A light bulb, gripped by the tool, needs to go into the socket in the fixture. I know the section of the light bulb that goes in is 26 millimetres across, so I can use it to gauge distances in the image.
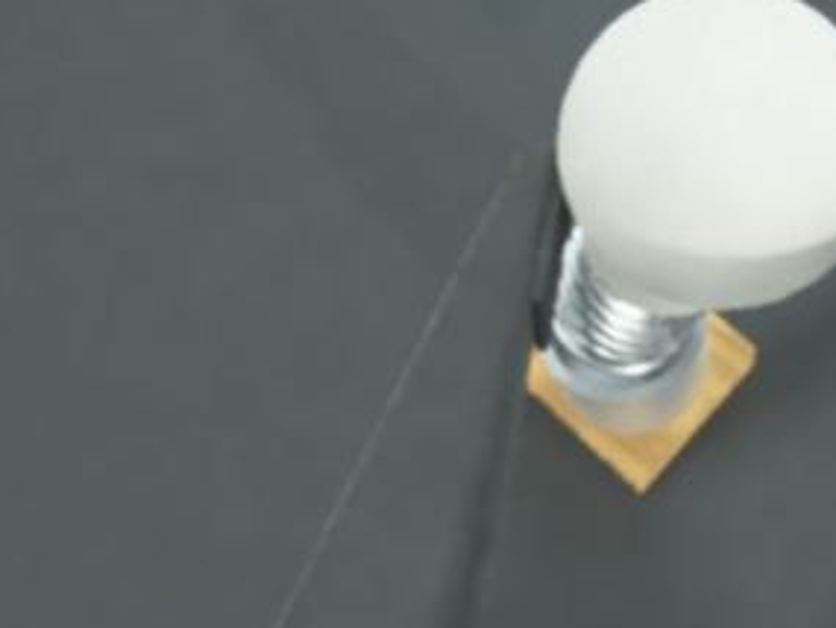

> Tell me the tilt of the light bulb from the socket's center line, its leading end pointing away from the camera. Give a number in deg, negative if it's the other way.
-3

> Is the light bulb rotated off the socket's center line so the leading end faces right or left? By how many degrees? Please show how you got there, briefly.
Leading end at (617, 308)
50 mm back along its center line: (712, 162)
If it were straight, that would be at (589, 203)
The difference has a component of 130.8 px right
At about 7.17 px/mm, that's 130.8 / 7.17 = 18.2 mm
Its tail end leans asin(18.2 / 50) = 21° that way, so its leading end points left
Final answer: 21 degrees left

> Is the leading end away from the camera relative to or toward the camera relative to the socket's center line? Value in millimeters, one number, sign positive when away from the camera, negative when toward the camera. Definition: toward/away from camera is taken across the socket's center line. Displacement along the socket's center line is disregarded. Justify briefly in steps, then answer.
Leading end at (617, 308), socket at (621, 315)
Gap along the axis ≈ 5.2 mm
Pushed straight in, it lands at (619, 316)
Its miss has a component of 0.8 px toward the camera
Scale that way ≈ 5.35 px/mm
Offset = 0.8 / 5.35 = 0.1 mm
Final answer: -0.1

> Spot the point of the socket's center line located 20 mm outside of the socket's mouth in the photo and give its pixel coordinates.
(612, 281)
